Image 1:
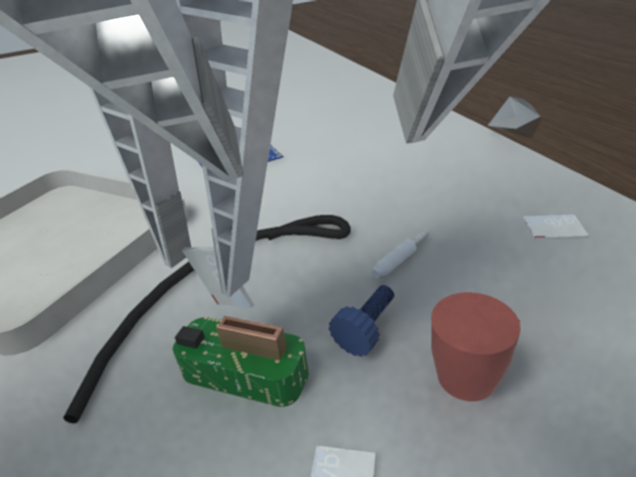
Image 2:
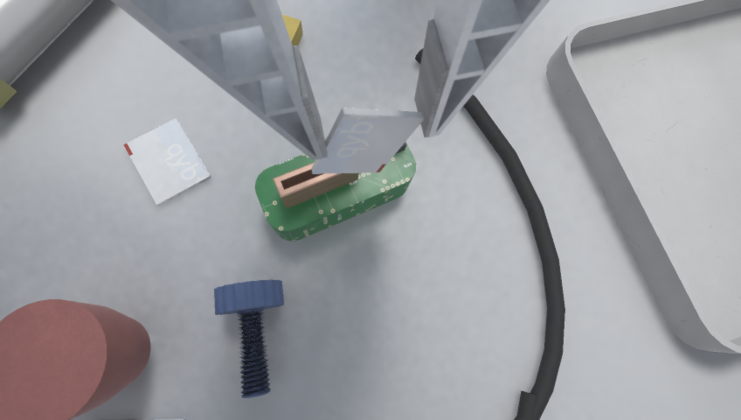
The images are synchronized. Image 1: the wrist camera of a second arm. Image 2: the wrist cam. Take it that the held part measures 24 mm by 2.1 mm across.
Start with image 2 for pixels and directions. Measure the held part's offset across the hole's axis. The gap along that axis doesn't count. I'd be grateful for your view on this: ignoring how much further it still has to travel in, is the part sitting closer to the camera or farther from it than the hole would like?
closer
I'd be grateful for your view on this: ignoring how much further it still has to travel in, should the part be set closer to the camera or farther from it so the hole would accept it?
farther
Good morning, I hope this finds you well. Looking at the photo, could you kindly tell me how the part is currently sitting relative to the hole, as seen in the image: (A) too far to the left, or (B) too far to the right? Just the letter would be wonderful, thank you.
B
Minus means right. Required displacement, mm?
10.2 mm
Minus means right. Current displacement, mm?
-10.2 mm
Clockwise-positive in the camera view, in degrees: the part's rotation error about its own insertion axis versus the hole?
13°
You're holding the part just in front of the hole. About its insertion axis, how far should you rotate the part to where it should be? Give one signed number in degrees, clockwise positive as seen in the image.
-13°
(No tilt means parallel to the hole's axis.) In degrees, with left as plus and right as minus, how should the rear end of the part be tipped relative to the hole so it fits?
+19°
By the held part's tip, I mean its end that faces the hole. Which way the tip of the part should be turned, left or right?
It should be turned to the right.
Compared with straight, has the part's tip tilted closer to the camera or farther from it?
Closer to the camera.
